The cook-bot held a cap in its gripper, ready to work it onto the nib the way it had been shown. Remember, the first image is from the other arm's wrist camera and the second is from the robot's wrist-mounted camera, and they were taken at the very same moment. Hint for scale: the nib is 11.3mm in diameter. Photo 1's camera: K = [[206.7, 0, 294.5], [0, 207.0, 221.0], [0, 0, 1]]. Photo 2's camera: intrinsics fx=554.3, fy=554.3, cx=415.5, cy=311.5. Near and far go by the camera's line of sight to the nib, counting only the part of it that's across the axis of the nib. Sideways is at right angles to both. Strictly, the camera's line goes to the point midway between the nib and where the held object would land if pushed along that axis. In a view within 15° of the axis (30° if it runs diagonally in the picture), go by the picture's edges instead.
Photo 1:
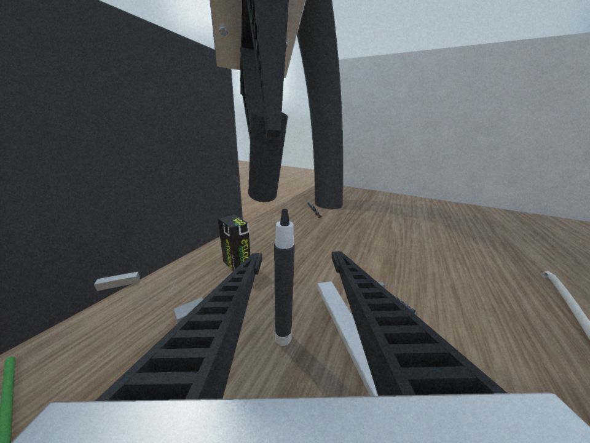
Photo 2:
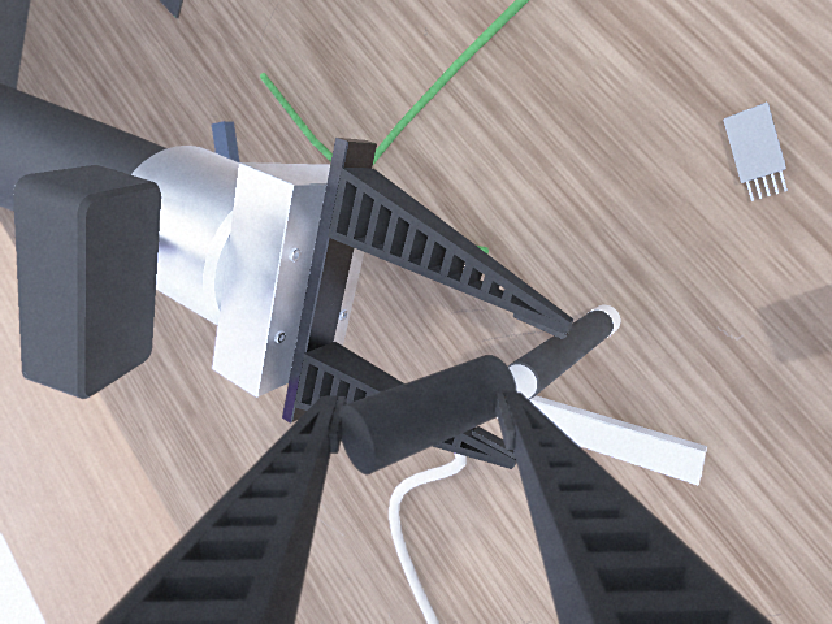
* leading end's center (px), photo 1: (262, 194)
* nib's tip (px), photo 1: (284, 209)
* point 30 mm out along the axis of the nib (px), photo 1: (285, 154)
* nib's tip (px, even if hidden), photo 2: (486, 406)
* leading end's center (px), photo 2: (495, 383)
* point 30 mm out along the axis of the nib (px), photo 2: (425, 450)
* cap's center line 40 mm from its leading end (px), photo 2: (364, 436)
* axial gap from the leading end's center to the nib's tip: 7.8 mm
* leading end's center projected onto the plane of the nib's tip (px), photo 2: (509, 374)
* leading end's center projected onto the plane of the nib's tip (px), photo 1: (263, 207)
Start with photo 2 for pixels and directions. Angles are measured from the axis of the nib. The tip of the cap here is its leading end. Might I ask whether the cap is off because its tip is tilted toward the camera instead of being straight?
Yes
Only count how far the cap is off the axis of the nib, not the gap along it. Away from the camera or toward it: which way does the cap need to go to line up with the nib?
away
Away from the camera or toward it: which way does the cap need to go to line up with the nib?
away
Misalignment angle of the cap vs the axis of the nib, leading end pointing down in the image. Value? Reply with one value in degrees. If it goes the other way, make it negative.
10
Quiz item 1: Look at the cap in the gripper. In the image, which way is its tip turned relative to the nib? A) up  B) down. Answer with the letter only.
B
